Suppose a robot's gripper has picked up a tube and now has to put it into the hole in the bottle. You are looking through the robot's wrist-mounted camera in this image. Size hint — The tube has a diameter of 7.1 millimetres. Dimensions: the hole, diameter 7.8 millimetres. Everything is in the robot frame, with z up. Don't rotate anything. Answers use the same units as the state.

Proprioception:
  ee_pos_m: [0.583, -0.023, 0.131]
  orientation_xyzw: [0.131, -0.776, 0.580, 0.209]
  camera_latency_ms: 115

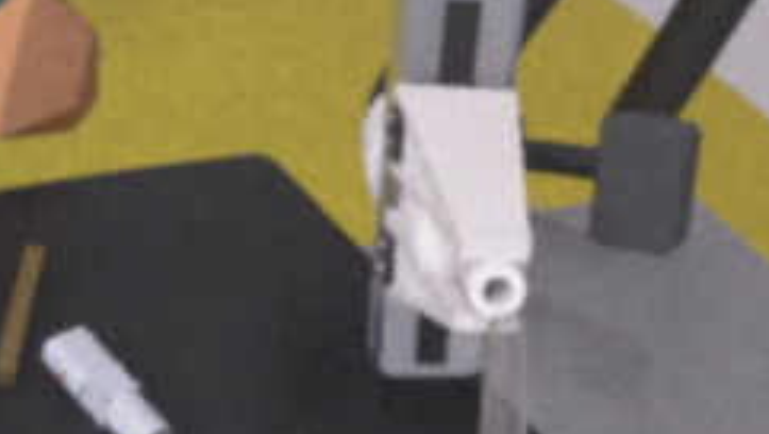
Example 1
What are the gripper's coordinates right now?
[0.583, -0.023, 0.131]
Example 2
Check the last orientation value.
[0.131, -0.776, 0.580, 0.209]
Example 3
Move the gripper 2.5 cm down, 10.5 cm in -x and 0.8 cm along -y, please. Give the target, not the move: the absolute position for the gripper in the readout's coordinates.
[0.478, -0.031, 0.106]
